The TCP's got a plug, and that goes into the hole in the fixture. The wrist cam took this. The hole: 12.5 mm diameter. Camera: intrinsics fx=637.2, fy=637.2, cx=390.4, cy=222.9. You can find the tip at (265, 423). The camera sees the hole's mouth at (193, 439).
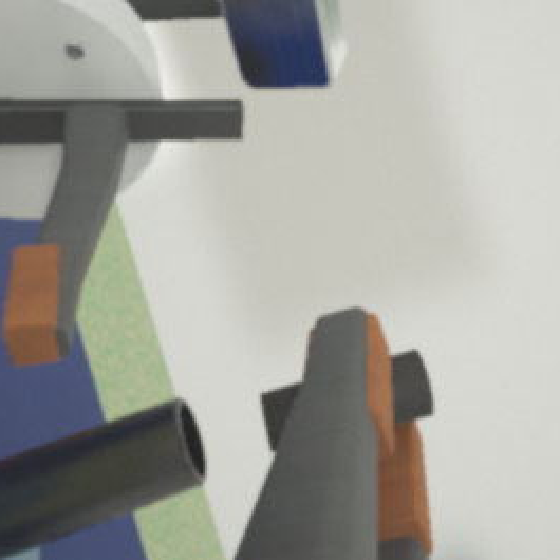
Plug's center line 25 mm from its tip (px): (404, 386)
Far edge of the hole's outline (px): (201, 436)

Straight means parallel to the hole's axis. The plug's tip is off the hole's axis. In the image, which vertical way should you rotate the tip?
Down
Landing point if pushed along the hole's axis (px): (196, 447)

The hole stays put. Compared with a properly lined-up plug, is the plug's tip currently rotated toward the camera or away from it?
The tip is rotated 4° toward the camera.
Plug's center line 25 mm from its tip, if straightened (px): (402, 372)
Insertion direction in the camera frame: [-0.94, 0.31, -0.16]
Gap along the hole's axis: 11.8 mm
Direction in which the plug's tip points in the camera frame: [-0.96, 0.19, -0.21]
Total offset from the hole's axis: 1.8 mm
